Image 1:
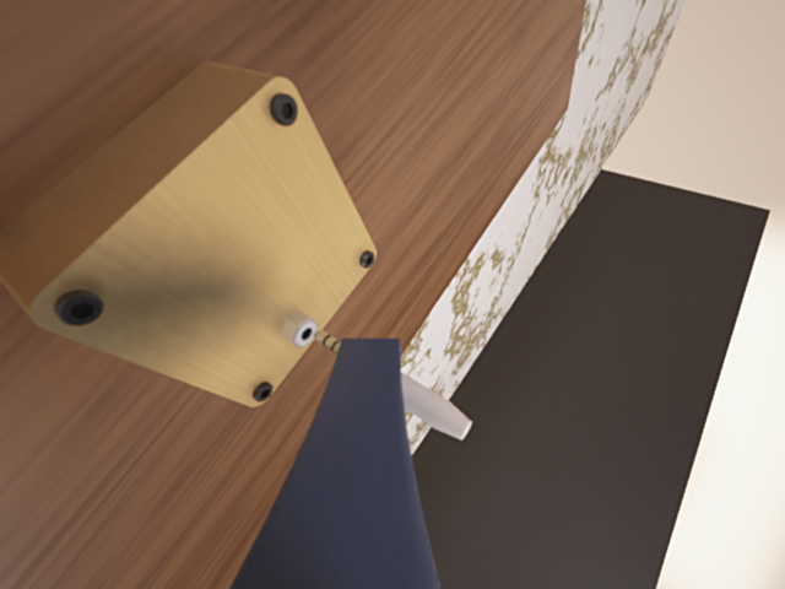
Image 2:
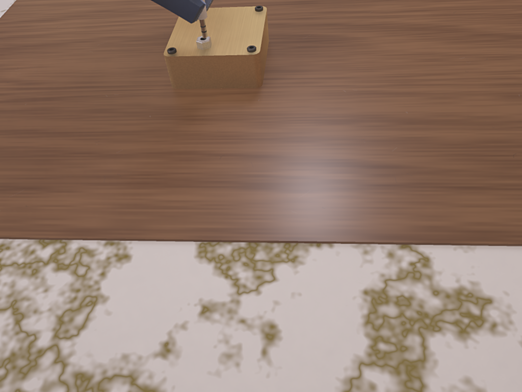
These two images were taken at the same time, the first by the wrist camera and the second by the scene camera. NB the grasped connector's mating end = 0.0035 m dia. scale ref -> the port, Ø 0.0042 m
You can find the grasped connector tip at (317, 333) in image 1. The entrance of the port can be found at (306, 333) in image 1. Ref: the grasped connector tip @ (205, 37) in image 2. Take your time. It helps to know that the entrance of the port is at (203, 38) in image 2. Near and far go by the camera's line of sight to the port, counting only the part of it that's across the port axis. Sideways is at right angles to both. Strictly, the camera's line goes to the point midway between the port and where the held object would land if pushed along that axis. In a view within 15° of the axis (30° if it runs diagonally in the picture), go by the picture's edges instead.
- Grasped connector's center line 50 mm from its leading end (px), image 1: (462, 427)
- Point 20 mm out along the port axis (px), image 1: (356, 367)
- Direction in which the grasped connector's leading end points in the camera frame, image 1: [-0.80, -0.42, 0.43]
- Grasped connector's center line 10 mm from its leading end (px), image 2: (202, 23)
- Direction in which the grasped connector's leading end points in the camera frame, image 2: [0.08, 0.67, 0.74]
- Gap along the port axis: 1.8 mm
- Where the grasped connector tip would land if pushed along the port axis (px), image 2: (205, 39)
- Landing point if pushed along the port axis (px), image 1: (312, 331)

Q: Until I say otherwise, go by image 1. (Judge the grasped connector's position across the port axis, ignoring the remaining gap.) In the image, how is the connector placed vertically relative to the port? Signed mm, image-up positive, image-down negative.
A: +1.7 mm

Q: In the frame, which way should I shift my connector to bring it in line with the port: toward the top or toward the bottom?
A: bottom

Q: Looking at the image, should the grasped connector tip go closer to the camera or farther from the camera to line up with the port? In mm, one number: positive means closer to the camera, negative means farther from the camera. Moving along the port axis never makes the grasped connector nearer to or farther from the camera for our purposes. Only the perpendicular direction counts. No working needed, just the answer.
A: 1.7

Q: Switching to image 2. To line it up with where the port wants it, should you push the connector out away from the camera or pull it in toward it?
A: Push out

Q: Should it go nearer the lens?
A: No
